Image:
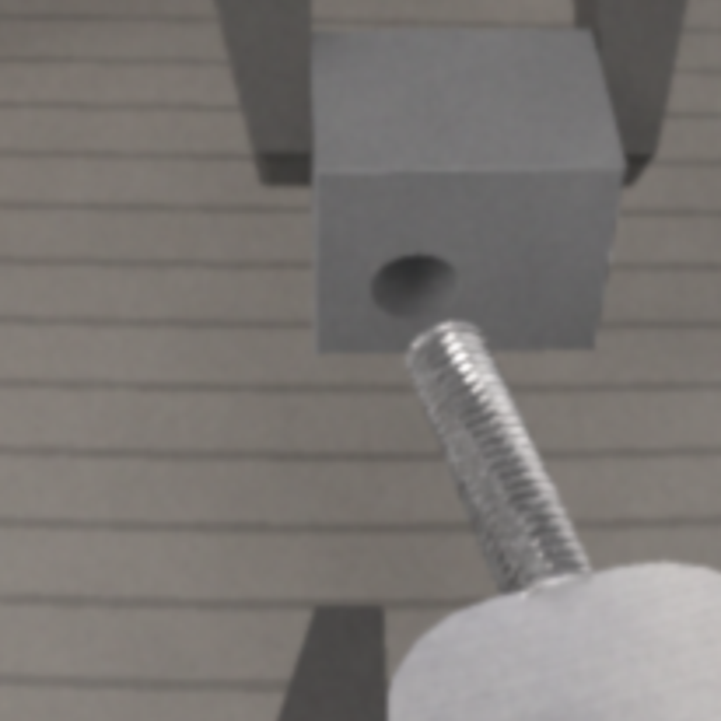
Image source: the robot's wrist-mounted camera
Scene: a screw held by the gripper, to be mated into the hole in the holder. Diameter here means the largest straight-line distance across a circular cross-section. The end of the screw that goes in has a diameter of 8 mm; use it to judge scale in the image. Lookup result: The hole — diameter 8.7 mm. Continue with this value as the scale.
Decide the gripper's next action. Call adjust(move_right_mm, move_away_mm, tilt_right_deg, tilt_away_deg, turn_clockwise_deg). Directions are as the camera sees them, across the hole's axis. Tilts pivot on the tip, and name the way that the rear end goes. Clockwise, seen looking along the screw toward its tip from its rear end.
adjust(-2.2, -0.6, -14, -2, 0)
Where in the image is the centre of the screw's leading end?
[445, 350]
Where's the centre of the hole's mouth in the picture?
[415, 287]
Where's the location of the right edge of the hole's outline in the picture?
[460, 283]
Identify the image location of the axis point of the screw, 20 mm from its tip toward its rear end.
[517, 515]
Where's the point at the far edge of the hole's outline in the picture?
[418, 319]
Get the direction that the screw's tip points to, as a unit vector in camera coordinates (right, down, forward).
[-0.22, -0.60, 0.77]
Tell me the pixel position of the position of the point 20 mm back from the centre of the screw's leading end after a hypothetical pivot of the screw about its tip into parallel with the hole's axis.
[460, 521]
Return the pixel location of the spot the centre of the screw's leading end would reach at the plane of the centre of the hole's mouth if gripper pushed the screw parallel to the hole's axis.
[439, 289]
